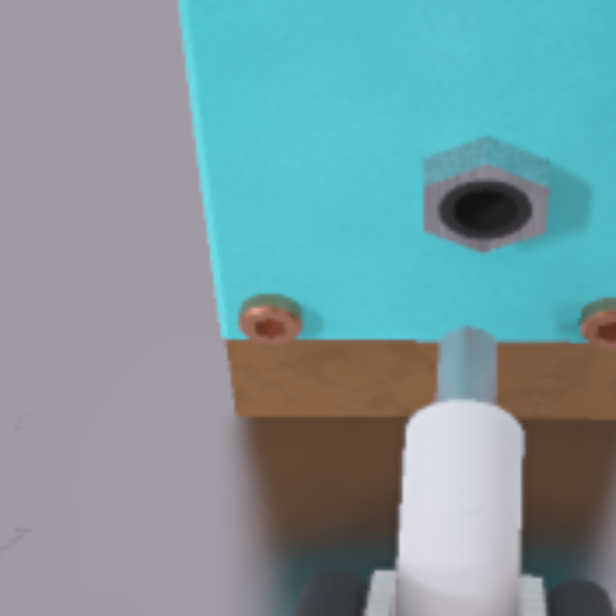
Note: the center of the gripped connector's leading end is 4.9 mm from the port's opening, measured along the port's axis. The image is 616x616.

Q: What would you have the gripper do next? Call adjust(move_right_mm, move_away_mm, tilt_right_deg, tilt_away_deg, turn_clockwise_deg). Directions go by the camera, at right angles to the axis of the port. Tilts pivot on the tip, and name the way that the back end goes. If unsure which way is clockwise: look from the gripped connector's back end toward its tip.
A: adjust(1.6, -13.1, 2, 3, 0)
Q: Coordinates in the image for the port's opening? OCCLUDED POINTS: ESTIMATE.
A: (485, 210)
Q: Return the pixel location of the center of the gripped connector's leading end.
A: (468, 338)
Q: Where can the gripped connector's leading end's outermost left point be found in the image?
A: (448, 338)
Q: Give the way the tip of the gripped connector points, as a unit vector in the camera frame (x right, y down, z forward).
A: [0.02, -0.83, 0.56]
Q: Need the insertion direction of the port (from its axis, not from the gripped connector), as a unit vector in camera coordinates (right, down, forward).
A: [-0.02, -0.86, 0.52]
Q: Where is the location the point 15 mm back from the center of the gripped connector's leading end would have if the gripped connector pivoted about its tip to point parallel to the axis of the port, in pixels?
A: (469, 475)
